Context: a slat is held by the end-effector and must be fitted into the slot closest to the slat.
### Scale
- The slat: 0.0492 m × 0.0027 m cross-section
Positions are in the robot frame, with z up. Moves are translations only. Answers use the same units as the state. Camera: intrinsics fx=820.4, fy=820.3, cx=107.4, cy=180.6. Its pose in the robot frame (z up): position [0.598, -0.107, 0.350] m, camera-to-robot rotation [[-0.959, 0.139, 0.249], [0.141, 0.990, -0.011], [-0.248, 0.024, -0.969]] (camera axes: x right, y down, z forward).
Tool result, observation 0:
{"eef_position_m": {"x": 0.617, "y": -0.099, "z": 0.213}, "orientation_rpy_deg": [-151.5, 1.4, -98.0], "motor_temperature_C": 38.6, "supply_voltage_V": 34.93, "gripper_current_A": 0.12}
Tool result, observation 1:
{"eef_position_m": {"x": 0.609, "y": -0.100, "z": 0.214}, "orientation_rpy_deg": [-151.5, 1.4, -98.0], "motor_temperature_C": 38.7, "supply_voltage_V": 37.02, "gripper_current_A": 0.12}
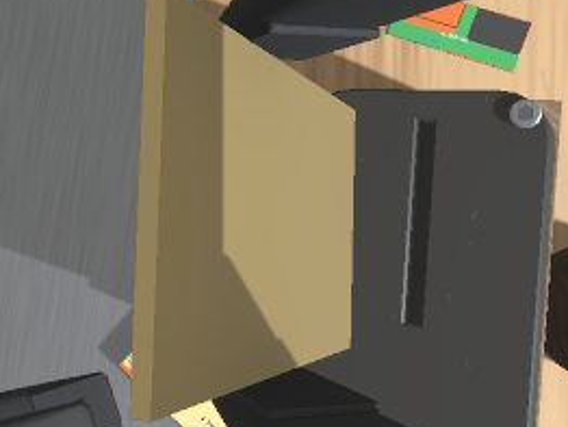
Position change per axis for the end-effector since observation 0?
{"x": -0.008, "y": -0.001, "z": 0.001}

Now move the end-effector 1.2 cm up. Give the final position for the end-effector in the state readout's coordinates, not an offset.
{"x": 0.609, "y": -0.100, "z": 0.226}
